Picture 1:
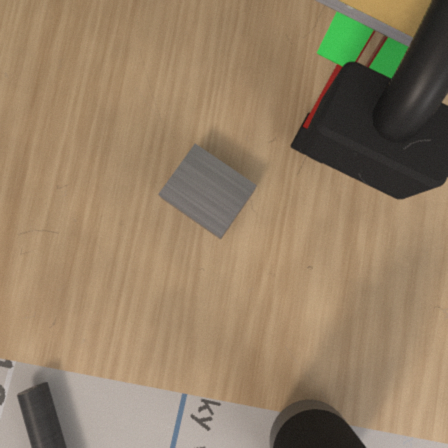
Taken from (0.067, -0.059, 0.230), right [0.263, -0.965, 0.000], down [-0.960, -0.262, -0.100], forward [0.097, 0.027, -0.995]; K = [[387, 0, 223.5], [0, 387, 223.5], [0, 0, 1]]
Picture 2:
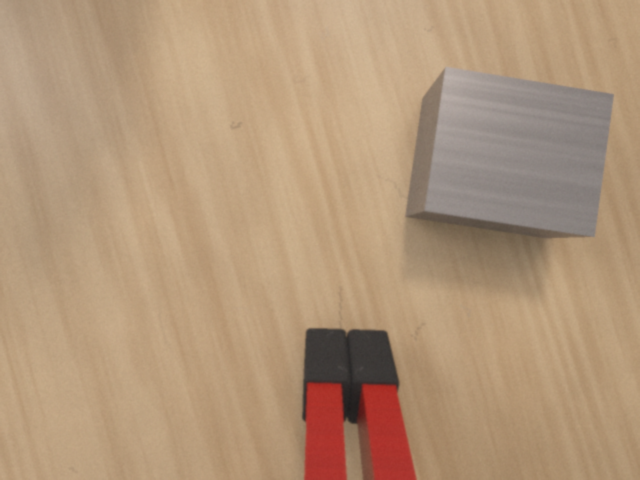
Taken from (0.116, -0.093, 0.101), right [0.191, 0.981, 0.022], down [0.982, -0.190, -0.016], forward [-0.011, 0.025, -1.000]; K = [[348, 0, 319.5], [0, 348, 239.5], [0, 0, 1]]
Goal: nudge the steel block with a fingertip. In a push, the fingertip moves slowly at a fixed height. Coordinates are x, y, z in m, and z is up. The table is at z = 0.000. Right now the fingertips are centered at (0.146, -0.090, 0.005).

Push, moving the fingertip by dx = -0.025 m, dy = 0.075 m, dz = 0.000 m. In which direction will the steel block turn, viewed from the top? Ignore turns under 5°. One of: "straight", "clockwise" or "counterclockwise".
counterclockwise
